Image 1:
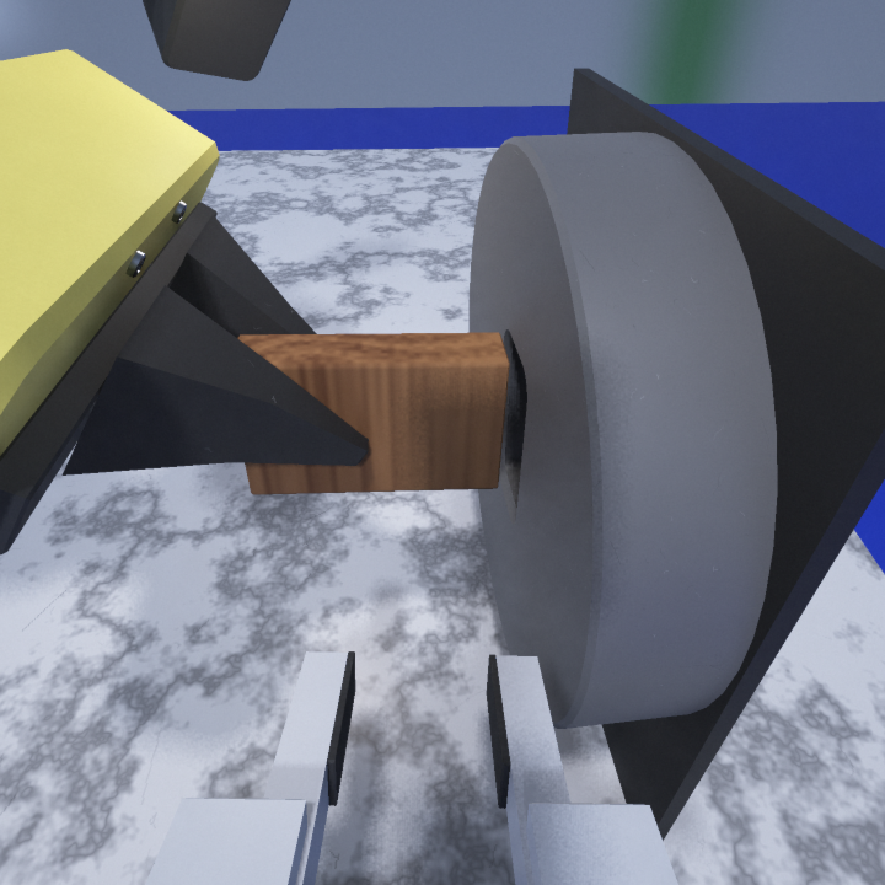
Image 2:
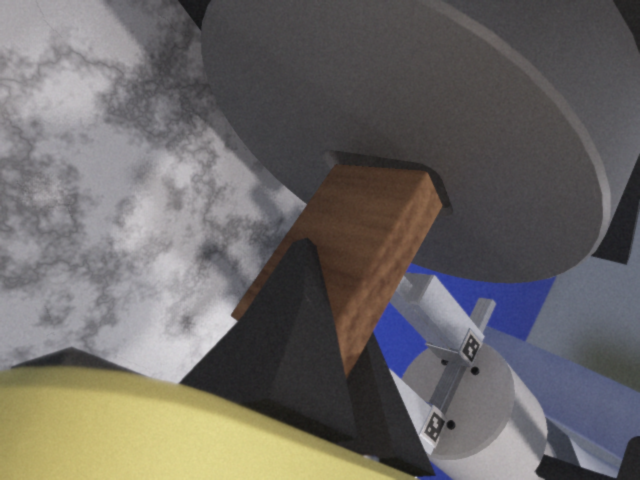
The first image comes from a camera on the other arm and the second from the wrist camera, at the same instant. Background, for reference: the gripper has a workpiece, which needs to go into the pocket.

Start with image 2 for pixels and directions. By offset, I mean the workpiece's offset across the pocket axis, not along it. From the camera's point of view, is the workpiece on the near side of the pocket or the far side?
The near side.

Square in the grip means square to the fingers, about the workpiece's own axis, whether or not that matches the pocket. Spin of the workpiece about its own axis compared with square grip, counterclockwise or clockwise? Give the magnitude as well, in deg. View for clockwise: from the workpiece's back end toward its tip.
0°

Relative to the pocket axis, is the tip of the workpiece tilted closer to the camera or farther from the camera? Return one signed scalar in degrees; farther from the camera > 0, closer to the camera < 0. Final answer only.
3

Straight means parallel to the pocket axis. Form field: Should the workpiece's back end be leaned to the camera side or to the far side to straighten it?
The back end should be leaned 3° to the far side.

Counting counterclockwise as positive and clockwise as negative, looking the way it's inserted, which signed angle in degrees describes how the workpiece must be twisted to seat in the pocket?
-4°

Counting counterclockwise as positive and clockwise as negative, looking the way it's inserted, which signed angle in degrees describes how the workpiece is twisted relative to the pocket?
4°
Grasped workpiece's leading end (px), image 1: (499, 412)
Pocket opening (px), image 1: (509, 430)
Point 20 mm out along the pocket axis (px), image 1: (432, 436)
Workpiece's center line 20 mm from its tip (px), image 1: (421, 414)
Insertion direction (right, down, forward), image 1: [0.99, -0.08, 0.08]
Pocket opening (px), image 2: (383, 182)
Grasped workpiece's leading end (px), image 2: (385, 183)
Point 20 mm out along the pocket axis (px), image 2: (355, 227)
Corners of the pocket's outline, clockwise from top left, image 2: (322, 151), (432, 169), (450, 215), (348, 191)
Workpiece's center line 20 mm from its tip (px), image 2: (357, 229)
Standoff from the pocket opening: 2.4 mm
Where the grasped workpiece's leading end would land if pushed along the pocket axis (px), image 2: (389, 178)
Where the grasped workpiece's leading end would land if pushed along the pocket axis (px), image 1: (508, 412)
